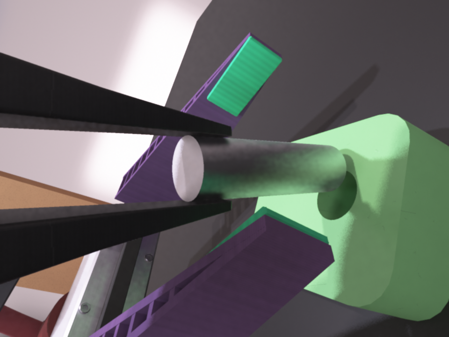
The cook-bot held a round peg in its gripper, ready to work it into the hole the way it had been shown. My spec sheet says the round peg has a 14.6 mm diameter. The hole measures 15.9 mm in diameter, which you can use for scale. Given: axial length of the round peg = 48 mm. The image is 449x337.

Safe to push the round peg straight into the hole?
Not yet. Swing the round peg's rear end 15° toward the top of the picture and 17° to the far side, pivoting on its leading end. Move the round peg 6.1 mm toward the bottom of the picture and 4.3 mm to the near side. Then slide it straight in.

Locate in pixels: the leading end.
(325, 168)

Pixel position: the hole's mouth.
(335, 194)

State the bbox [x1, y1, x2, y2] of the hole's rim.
[317, 170, 357, 219]

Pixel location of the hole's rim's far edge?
(320, 187)

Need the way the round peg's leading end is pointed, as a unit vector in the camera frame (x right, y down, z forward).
[0.82, 0.00, 0.57]

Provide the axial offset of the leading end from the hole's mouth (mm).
4.3 mm

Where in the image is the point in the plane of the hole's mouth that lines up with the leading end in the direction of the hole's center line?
(335, 173)

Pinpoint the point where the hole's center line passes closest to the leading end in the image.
(325, 190)
